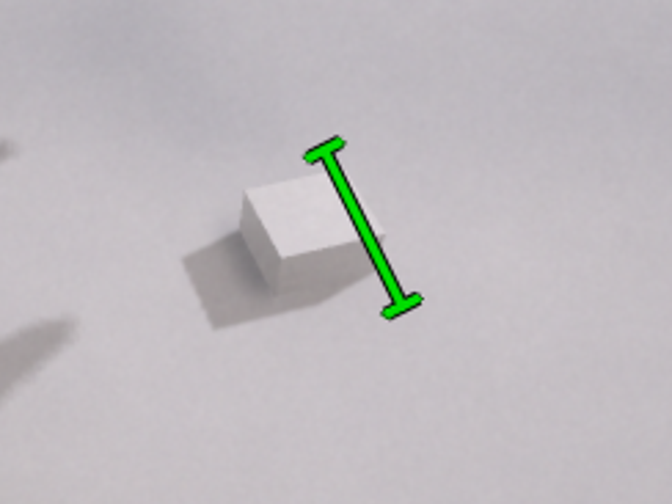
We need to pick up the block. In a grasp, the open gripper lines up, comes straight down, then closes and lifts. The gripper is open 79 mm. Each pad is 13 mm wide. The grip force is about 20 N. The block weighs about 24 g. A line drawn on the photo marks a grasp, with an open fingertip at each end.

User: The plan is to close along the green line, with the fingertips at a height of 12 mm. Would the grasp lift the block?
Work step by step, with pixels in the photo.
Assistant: Open fingertips: (324, 150) and (402, 306)
Way in: clear.
The fingers overlap it by 8 mm from their tips.
Width at the pads: 33 mm
Once gripped, the pads press on it head-on.
Weight: about 24 g
Center of mass: (309, 231), 17 mm horizontally from the middle of where it's gripped
The pads can hold that.
Answer: Yes
